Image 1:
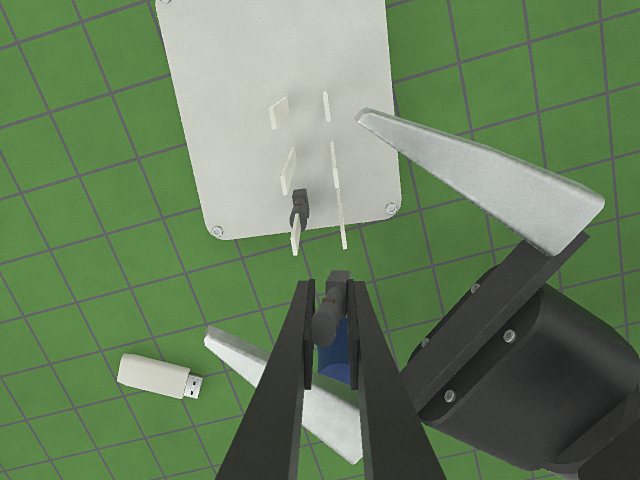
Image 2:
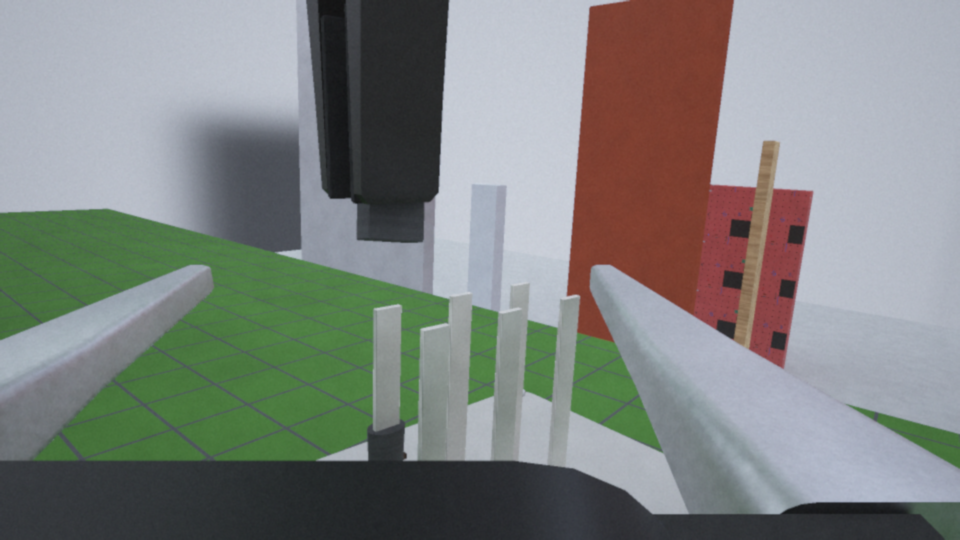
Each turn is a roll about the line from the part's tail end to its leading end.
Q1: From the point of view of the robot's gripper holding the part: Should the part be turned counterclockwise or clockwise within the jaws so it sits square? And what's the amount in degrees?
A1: 1° counterclockwise
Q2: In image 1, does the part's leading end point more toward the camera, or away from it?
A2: Away
